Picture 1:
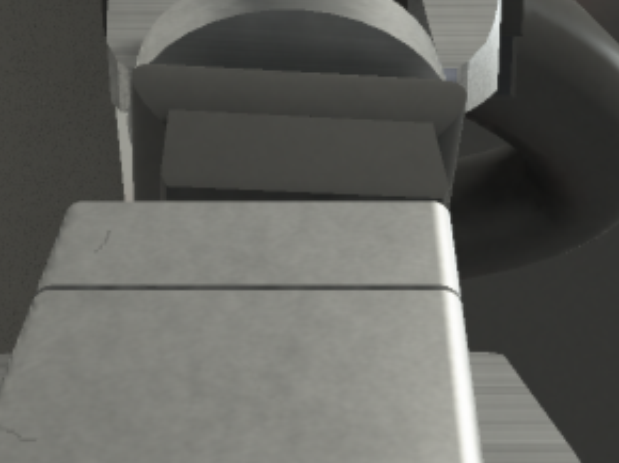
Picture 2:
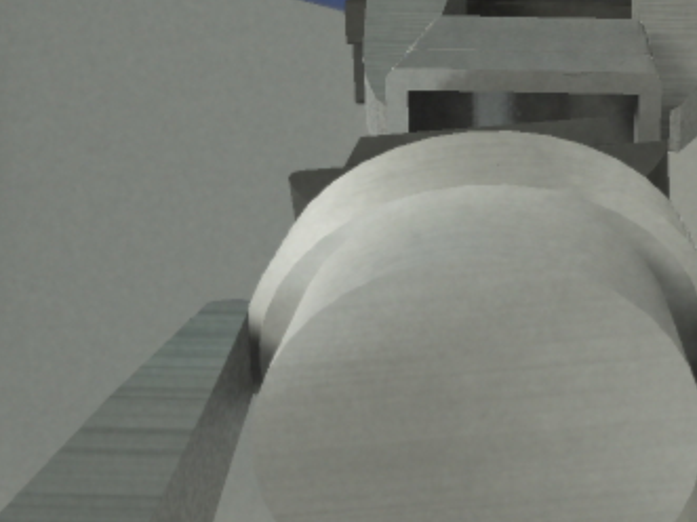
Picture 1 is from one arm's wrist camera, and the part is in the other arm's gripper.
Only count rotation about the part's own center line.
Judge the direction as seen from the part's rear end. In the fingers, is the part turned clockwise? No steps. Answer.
No
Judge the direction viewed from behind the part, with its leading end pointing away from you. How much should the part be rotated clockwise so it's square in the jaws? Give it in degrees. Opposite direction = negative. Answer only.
5
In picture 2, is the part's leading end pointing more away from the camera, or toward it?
Away
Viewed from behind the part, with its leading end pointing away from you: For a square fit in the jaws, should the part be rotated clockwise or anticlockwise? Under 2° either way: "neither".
Clockwise
